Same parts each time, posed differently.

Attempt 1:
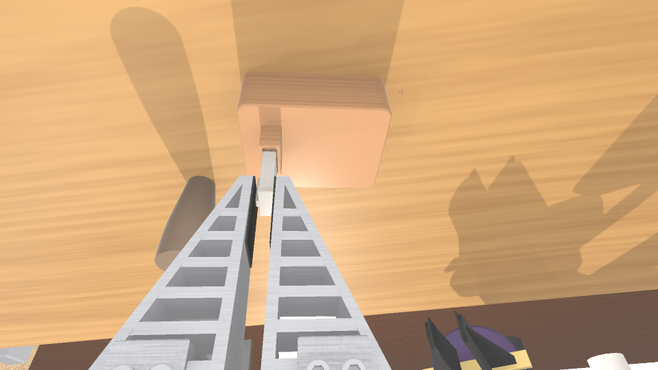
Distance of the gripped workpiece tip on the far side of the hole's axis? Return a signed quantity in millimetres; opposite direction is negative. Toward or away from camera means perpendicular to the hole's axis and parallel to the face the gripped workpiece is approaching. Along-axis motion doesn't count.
0.0
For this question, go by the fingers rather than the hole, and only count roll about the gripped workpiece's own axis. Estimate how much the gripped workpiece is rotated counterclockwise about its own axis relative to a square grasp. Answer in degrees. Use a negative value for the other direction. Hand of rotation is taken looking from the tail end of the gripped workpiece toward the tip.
0
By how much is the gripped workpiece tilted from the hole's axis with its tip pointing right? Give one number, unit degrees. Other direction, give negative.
0
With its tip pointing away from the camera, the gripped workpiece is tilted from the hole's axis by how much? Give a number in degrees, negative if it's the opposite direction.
0
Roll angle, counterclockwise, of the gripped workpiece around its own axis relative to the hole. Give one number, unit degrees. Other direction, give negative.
0
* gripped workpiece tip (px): (270, 162)
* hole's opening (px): (270, 161)
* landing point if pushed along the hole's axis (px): (270, 161)

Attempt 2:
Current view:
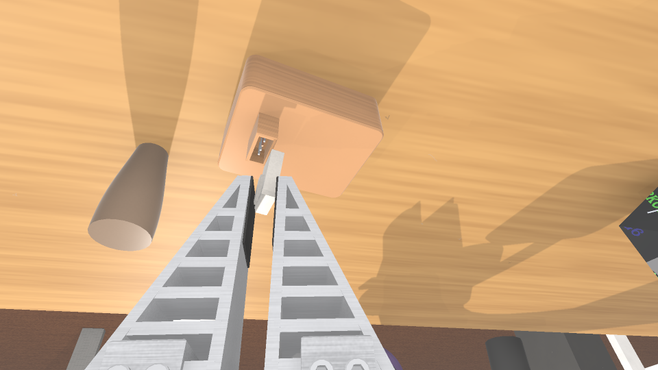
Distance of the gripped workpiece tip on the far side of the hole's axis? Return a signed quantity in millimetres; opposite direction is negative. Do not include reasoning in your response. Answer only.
3.0
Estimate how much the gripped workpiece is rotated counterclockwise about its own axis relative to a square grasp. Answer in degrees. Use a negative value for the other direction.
-17
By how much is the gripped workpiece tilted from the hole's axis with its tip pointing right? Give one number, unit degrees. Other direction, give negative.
6
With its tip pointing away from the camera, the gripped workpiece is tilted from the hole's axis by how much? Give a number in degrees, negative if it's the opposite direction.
-8
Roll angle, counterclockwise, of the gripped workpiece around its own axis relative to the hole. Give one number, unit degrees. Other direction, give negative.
2
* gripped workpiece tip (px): (274, 159)
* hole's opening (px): (261, 150)
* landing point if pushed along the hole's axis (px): (274, 157)

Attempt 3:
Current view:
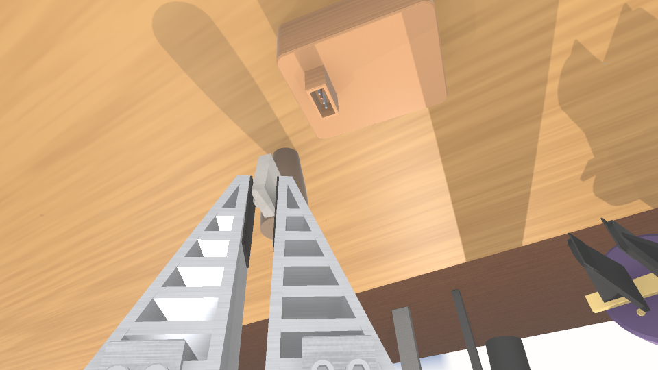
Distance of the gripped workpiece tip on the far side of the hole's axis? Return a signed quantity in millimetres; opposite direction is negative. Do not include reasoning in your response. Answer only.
20.4
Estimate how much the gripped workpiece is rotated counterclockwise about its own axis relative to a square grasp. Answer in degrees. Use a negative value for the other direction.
19
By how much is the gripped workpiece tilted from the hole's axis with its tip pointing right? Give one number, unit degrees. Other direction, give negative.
3
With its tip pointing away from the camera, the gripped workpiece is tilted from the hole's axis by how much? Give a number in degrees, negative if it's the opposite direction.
11
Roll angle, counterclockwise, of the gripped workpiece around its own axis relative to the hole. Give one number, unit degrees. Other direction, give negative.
-6
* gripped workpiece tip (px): (270, 166)
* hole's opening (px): (323, 103)
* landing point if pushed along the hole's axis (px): (271, 140)
